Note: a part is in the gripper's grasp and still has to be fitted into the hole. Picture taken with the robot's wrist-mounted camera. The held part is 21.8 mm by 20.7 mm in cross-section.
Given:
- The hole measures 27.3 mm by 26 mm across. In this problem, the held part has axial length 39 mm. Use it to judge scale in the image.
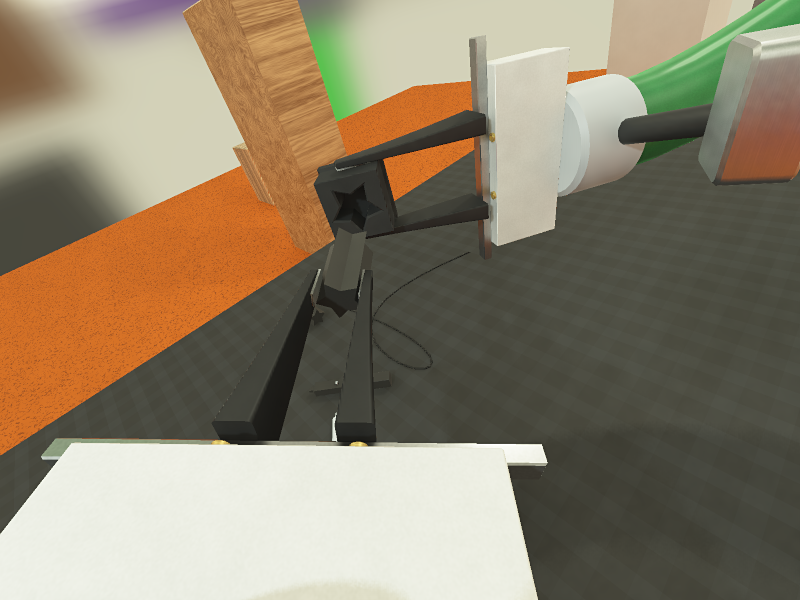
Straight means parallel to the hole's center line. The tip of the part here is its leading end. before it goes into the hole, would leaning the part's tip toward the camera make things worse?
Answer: yes
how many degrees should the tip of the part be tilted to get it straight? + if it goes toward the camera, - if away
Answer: -10°
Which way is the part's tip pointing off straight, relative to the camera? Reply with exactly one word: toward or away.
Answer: toward
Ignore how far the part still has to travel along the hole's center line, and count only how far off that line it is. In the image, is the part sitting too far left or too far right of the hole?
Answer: Right
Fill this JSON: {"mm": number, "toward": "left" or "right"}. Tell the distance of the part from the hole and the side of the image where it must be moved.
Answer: {"mm": 3, "toward": "left"}
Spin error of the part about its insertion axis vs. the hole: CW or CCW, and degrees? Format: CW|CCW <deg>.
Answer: CW 22
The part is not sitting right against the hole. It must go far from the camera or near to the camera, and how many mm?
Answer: Near to the camera, by 5 mm.
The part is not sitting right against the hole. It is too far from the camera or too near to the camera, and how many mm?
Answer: Too far from the camera, by 5 mm.
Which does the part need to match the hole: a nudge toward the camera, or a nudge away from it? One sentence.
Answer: It needs a nudge toward the camera.
